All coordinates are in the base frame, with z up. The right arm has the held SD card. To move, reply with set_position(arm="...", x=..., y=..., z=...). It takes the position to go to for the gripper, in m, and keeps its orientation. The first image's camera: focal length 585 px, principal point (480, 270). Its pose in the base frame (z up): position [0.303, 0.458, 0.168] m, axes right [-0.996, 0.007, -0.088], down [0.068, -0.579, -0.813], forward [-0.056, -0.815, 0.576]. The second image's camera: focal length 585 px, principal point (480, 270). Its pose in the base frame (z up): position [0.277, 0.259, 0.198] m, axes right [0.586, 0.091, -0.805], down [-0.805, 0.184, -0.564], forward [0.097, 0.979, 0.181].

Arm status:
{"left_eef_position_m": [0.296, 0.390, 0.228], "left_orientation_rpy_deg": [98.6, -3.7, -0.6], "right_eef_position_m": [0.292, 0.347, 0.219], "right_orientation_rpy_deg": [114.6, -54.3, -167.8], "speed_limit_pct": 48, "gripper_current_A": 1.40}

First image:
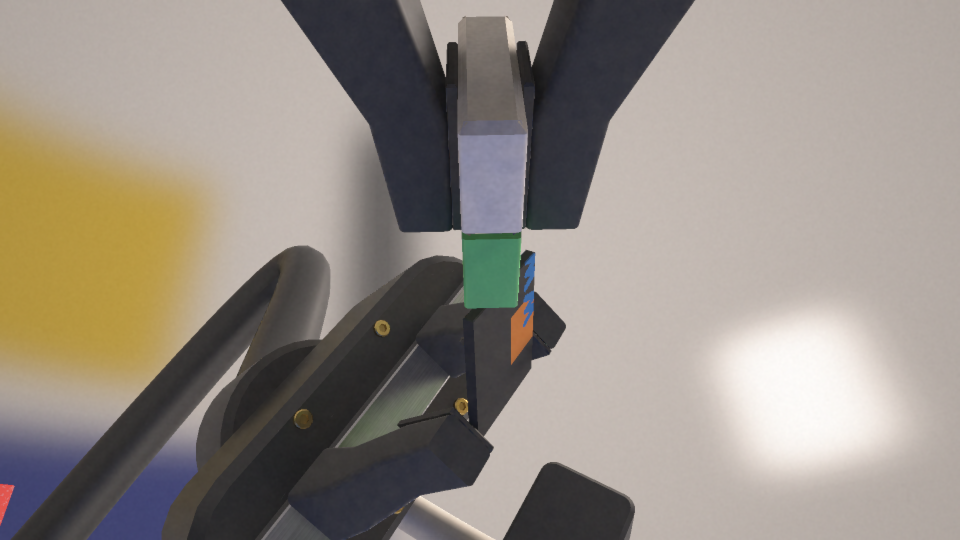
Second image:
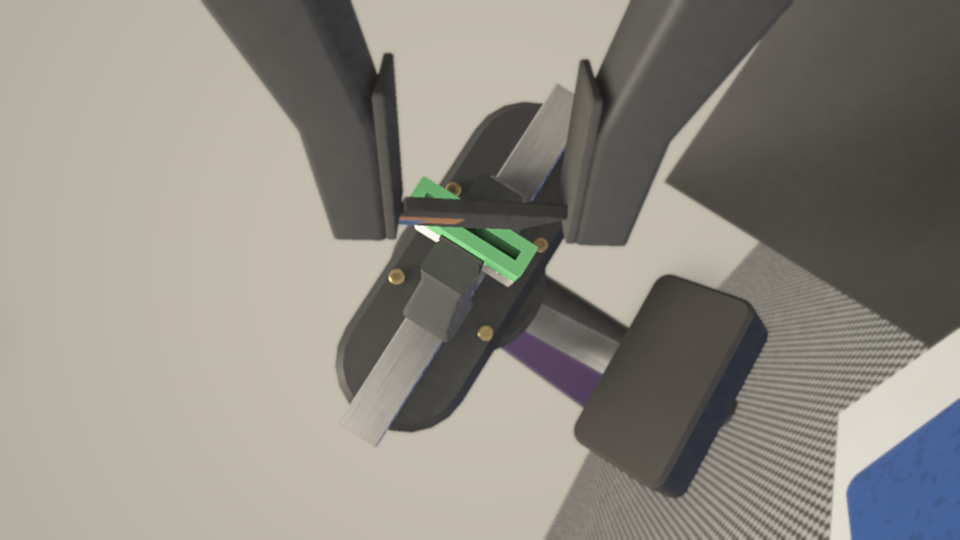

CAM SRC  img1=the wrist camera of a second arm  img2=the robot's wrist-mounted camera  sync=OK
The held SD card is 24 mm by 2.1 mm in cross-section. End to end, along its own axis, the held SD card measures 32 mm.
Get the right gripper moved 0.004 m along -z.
set_position(arm="right", x=0.292, y=0.347, z=0.215)
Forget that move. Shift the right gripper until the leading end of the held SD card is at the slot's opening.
set_position(arm="right", x=0.295, y=0.360, z=0.219)
